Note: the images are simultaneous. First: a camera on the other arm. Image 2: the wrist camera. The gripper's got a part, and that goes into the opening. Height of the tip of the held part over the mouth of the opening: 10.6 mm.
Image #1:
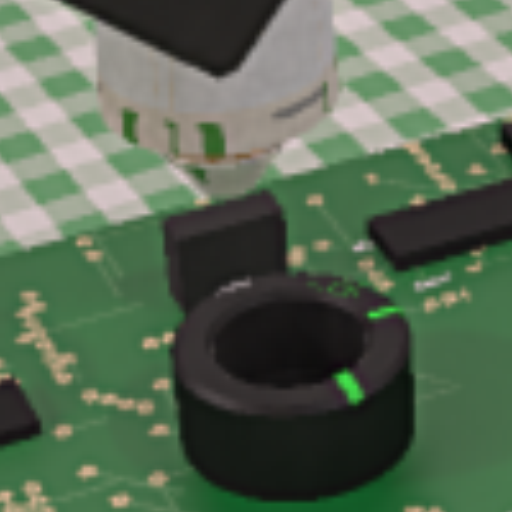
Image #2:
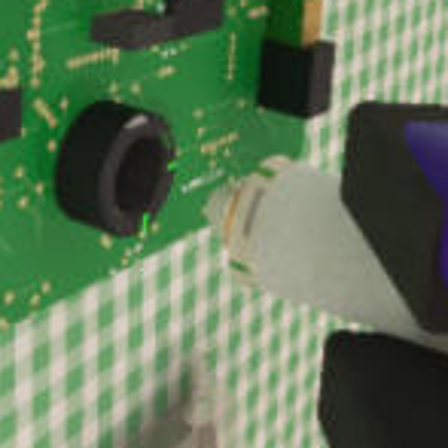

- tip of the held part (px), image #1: (226, 180)
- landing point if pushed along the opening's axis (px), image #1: (240, 341)
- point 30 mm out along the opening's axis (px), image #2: (417, 269)
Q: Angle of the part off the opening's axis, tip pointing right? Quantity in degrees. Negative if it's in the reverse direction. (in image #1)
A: 0
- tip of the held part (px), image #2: (215, 204)
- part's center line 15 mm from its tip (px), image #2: (359, 252)
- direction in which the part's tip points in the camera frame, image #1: [0.00, 0.82, 0.57]
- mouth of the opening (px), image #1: (290, 336)
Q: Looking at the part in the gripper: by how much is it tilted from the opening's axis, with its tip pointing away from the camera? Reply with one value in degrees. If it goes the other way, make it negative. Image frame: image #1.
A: 0
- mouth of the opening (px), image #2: (141, 176)
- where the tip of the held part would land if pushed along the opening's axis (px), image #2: (127, 174)
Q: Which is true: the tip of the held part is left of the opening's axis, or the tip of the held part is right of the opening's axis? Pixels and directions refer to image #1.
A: left
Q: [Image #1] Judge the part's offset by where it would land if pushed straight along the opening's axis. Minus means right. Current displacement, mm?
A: 2.8 mm
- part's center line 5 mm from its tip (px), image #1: (219, 100)
